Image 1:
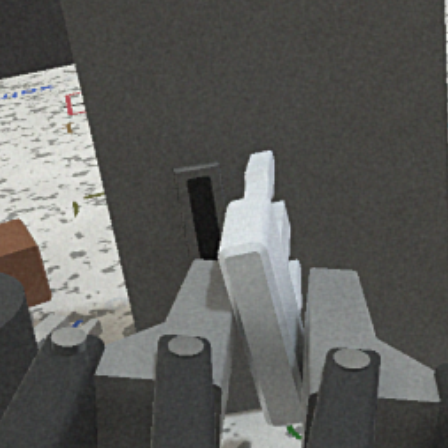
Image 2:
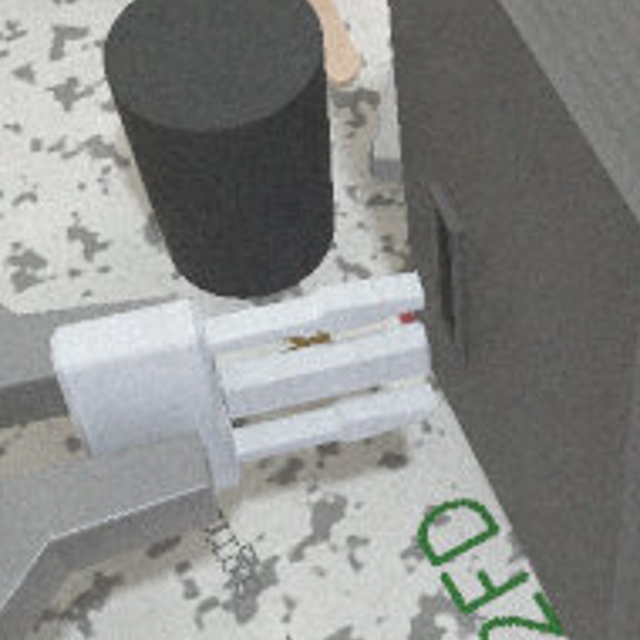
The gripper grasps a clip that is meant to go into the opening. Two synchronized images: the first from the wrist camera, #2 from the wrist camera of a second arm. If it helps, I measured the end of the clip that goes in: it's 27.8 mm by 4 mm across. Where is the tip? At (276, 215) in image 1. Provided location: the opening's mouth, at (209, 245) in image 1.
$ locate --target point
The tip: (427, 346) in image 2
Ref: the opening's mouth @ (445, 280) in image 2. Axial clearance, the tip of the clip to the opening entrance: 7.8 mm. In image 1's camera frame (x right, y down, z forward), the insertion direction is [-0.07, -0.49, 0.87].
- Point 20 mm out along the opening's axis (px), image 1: (218, 293)
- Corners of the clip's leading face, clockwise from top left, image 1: (249, 154), (271, 149), (301, 271), (280, 275)
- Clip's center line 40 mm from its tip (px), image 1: (267, 331)
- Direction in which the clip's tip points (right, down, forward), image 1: [0.10, -0.52, 0.85]
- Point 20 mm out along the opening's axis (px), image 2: (305, 334)
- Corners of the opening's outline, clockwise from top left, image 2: (434, 204), (449, 230), (455, 351), (442, 325)
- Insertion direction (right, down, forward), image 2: [0.90, -0.33, 0.29]
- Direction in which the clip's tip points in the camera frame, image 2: [0.96, -0.21, 0.18]
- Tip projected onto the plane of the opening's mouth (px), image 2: (484, 324)
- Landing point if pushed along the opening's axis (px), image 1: (270, 198)

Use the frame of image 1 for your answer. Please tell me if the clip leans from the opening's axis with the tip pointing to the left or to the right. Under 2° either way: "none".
Right

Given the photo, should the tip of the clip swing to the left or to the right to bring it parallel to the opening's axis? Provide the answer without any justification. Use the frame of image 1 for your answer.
Left

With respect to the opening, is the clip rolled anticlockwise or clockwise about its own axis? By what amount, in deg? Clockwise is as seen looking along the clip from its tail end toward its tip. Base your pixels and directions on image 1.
Anticlockwise, 6.1°

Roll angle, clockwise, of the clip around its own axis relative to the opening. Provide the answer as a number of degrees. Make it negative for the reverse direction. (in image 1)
-6.1

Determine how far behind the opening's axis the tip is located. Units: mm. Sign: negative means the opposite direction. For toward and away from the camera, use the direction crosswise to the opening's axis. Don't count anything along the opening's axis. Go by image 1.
-6.2

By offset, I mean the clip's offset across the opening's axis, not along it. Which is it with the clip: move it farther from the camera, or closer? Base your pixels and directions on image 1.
Move it farther from the camera, 6.2 mm.

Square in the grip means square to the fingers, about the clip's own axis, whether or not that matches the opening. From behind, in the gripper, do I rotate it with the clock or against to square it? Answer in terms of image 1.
with
